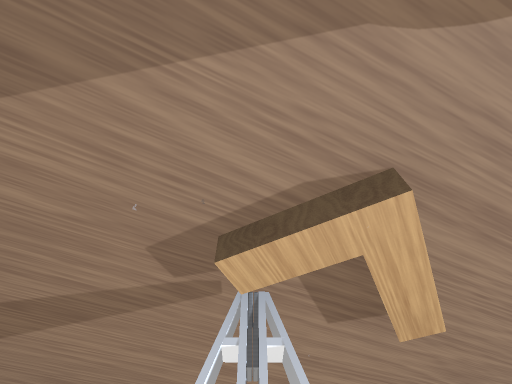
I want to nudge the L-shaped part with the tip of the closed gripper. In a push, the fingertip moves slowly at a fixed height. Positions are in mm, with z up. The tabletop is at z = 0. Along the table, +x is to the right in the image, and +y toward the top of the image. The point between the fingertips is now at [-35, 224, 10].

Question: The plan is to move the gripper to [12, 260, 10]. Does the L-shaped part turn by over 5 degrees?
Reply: Yes.

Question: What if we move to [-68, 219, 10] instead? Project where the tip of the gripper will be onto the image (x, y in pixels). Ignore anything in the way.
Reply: [182, 305]
